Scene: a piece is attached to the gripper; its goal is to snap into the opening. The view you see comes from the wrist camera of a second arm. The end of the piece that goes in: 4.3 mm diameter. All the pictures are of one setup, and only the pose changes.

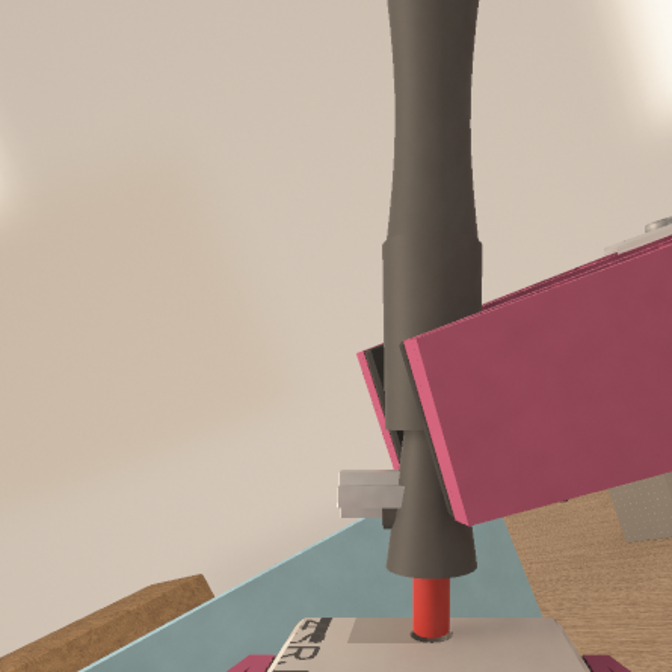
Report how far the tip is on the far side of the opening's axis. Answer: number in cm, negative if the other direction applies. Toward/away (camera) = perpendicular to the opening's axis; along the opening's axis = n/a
0.00

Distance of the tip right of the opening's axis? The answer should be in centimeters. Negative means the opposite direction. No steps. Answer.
0.00

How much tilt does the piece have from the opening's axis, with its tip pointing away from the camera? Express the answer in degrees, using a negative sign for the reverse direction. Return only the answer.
0
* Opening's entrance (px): [431, 633]
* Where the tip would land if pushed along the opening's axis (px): [431, 634]

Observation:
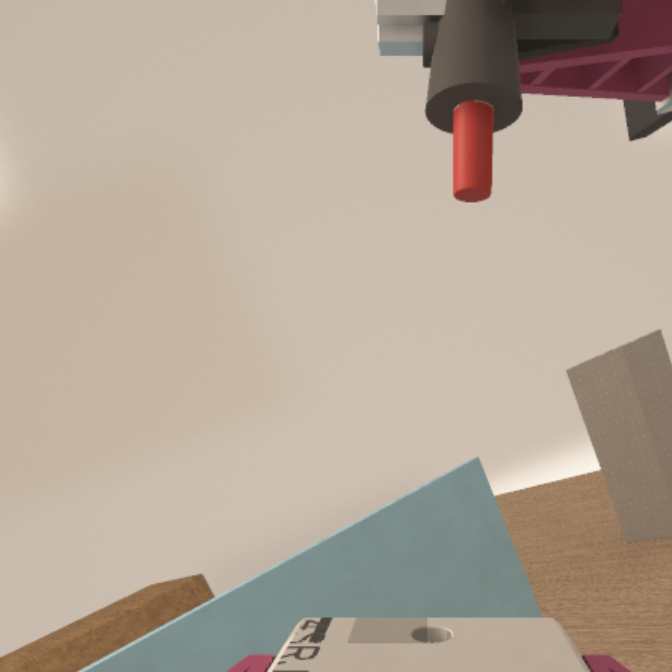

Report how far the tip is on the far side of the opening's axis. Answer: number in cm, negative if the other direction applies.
0.79

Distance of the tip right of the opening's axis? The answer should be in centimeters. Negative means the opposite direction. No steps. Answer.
0.42

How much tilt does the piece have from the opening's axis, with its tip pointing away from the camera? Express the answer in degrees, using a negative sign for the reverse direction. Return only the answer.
0
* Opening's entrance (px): [431, 633]
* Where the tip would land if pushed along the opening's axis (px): [465, 610]

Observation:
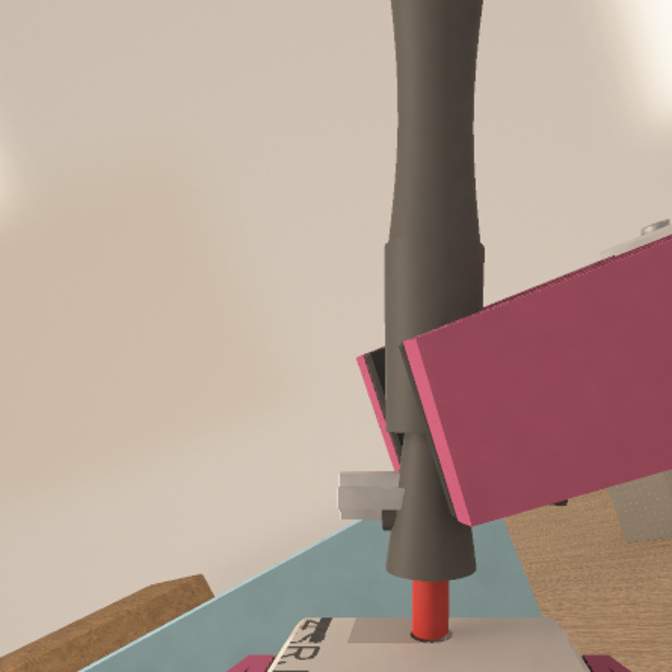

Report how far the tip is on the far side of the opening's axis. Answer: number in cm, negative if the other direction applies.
0.00

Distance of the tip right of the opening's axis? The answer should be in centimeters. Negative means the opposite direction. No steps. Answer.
-0.02

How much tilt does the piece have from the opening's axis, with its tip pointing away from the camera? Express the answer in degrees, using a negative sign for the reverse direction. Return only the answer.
0
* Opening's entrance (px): [431, 633]
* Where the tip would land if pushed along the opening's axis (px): [430, 633]

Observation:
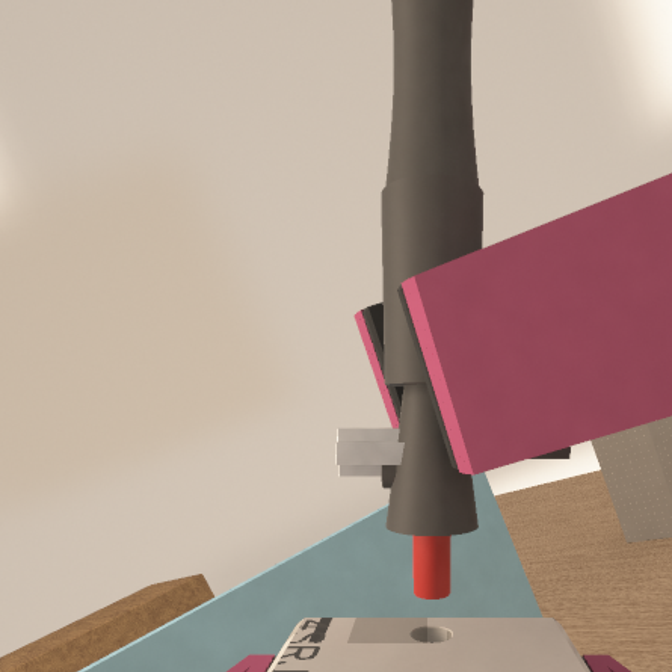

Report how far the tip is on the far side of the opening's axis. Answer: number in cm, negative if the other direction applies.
0.01

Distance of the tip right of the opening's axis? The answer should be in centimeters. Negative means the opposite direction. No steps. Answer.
0.00

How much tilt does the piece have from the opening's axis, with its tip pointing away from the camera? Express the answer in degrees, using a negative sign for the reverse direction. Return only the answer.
0
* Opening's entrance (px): [431, 633]
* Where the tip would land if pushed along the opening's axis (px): [432, 633]

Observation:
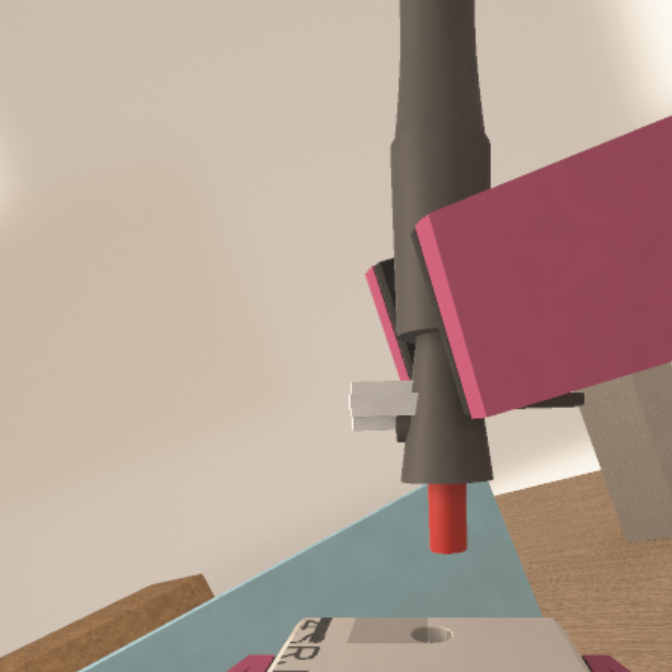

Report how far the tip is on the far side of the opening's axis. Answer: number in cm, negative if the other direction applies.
0.07

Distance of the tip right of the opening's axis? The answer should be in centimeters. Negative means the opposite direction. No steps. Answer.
0.19

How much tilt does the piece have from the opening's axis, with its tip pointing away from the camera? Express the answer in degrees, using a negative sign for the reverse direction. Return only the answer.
-2
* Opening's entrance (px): [431, 633]
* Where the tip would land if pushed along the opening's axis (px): [447, 631]

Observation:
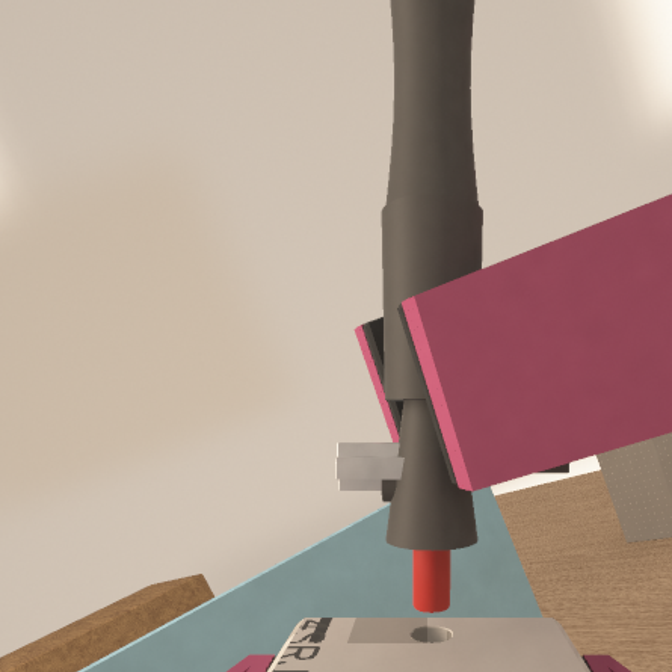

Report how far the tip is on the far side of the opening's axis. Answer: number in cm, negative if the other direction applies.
0.00

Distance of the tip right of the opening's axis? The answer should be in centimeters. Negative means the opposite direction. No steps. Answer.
0.00

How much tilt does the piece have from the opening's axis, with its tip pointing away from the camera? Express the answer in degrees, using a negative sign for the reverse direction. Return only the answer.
0
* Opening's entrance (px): [431, 633]
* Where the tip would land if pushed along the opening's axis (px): [431, 633]

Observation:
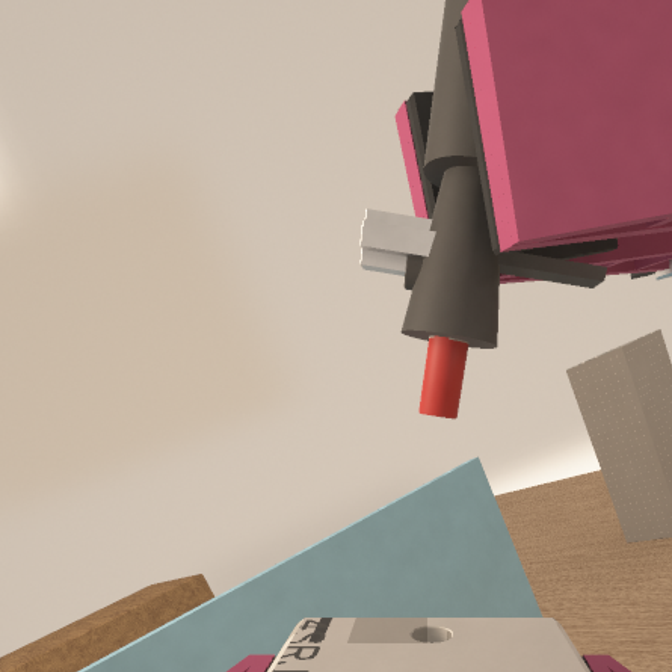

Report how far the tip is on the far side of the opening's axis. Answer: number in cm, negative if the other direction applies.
0.19

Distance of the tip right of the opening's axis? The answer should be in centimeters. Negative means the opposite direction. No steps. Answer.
0.06

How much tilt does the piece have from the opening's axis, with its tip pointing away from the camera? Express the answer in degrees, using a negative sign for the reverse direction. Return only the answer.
1
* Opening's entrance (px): [431, 633]
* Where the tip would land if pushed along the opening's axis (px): [436, 627]

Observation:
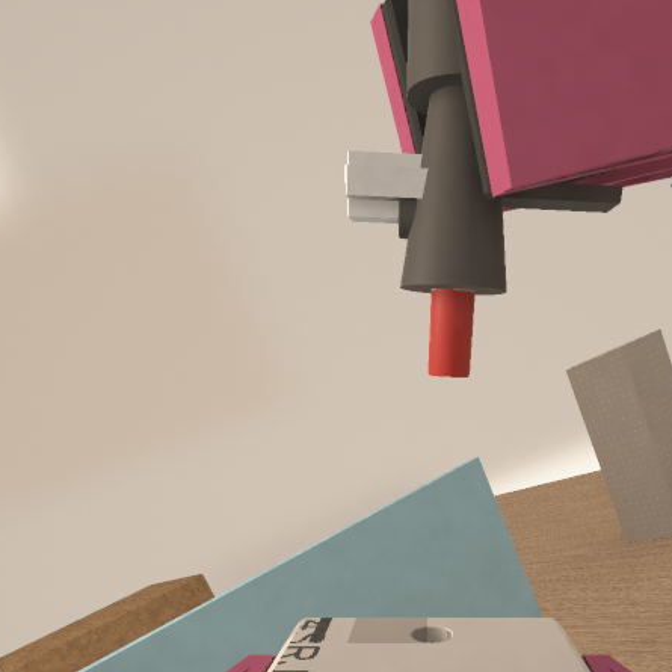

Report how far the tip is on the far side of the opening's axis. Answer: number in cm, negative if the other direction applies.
-0.13

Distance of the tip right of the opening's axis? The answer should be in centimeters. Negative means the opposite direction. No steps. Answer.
0.18

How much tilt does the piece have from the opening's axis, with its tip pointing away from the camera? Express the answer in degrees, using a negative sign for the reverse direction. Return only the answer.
7
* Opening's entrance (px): [431, 633]
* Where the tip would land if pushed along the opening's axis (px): [446, 638]
